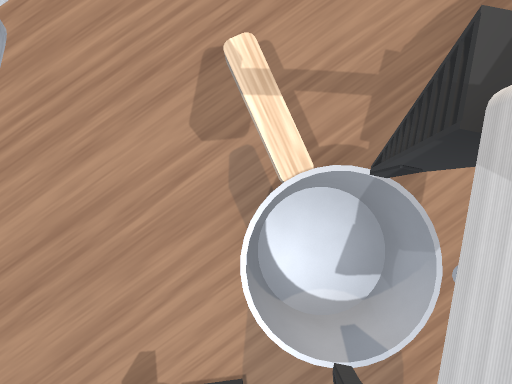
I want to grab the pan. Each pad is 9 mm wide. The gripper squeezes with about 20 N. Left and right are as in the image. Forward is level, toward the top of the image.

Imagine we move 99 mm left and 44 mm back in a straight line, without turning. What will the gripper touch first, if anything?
Nothing
